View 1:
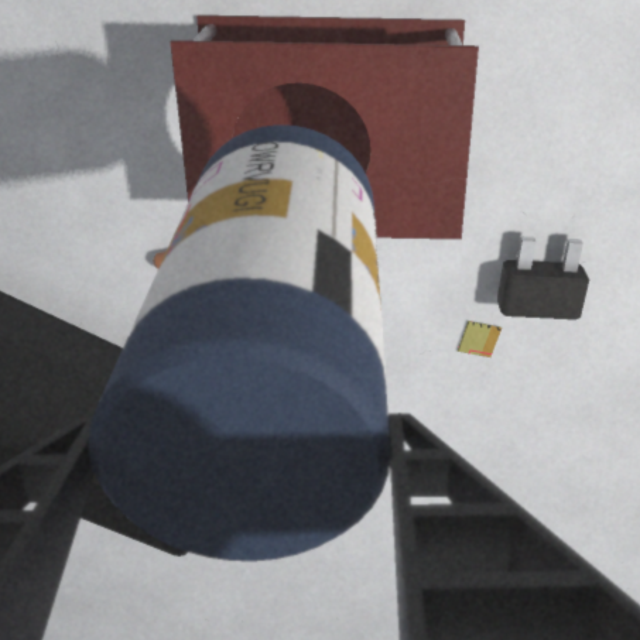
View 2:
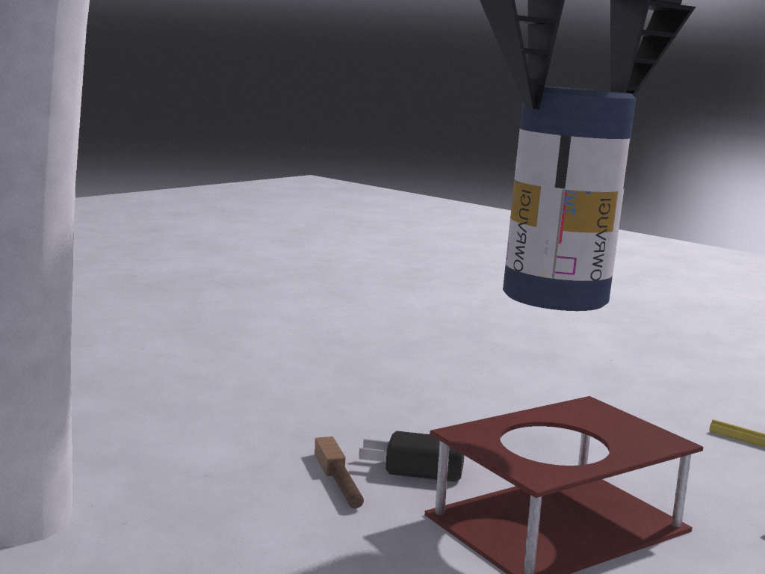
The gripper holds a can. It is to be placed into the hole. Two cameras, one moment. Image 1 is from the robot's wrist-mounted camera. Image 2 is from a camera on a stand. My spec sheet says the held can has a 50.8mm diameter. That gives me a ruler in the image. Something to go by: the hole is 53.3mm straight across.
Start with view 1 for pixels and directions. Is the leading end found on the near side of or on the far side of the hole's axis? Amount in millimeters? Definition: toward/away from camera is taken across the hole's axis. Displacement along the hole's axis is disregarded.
Near side, 11.3 mm

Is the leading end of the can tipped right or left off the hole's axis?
Left

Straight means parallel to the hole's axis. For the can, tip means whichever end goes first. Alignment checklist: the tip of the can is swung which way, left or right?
left

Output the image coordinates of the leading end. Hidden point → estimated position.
(286, 205)

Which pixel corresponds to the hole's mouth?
(301, 150)

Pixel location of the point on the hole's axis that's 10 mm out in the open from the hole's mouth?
(298, 160)

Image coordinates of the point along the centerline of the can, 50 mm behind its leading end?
(268, 303)

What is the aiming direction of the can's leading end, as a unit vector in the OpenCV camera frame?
[-0.02, -0.47, 0.88]

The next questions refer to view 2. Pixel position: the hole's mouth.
(554, 442)

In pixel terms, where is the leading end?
(555, 298)

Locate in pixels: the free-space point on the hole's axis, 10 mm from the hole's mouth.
(556, 423)

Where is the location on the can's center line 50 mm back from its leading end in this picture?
(567, 195)

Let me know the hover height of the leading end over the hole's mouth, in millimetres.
70.1 mm

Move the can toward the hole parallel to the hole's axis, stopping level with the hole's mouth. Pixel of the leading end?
(542, 433)

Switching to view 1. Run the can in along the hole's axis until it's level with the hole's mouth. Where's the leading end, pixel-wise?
(306, 123)
